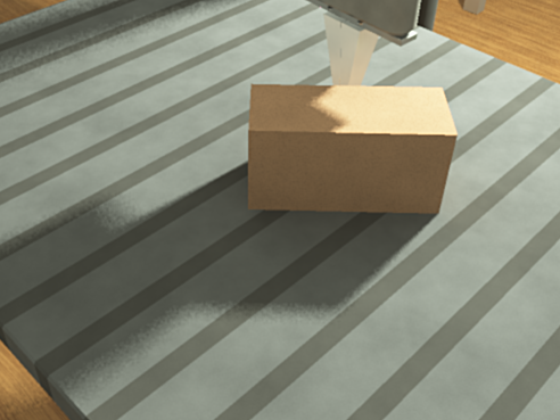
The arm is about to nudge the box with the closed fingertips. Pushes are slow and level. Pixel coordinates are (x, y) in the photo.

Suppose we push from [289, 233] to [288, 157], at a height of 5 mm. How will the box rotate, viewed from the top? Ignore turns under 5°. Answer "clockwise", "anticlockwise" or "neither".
clockwise
